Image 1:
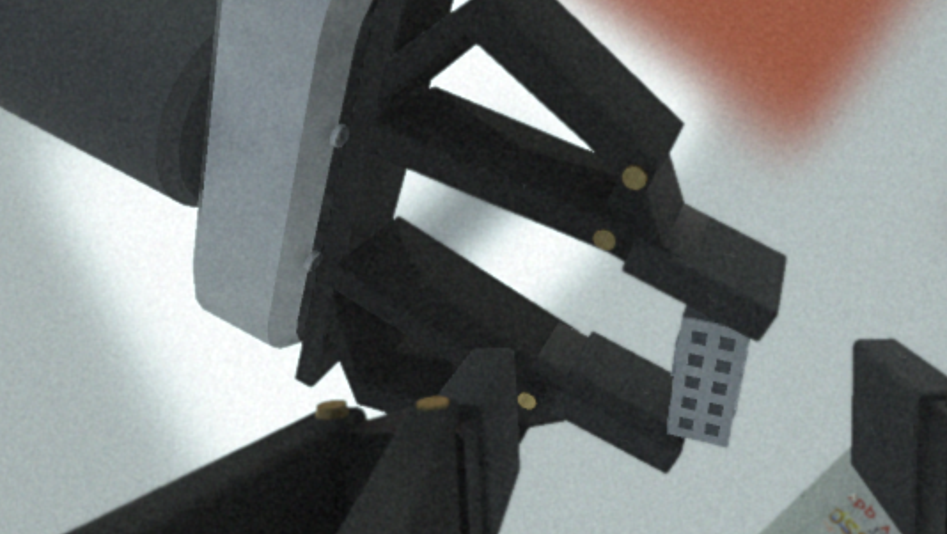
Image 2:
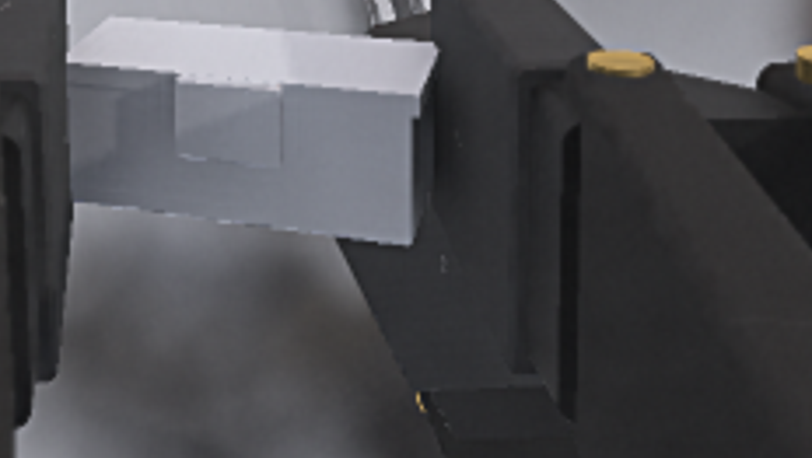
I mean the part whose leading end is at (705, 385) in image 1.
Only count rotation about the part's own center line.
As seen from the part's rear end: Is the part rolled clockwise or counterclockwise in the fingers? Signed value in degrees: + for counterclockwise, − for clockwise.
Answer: -19
